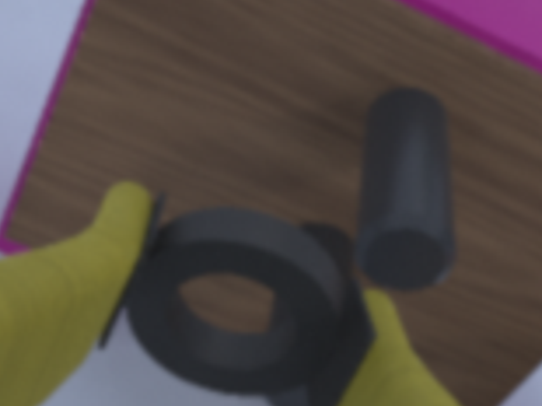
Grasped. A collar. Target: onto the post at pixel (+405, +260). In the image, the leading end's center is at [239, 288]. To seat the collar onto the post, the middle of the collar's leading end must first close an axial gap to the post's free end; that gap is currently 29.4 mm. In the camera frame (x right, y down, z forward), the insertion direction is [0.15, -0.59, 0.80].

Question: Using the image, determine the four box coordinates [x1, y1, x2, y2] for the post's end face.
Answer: [365, 228, 445, 290]
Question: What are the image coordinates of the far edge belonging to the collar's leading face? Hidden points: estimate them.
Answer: [237, 359]
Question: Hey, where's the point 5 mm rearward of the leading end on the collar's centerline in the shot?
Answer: [233, 311]
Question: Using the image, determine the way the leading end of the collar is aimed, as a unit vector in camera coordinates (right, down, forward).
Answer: [0.17, -0.61, 0.77]
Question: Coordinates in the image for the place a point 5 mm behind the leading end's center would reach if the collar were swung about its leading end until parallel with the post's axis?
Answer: [234, 310]
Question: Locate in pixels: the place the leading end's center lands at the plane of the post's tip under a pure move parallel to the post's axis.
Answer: [263, 178]
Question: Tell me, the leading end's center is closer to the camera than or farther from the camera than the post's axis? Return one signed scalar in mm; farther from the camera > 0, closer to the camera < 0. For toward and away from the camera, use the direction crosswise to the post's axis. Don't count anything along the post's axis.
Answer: -14.6
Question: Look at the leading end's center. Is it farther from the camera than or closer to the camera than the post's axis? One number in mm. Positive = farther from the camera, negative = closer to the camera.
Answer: -14.6
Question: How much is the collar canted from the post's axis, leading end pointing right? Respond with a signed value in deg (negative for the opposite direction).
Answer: 1
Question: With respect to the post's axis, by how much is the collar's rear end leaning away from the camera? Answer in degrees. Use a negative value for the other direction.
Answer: 2
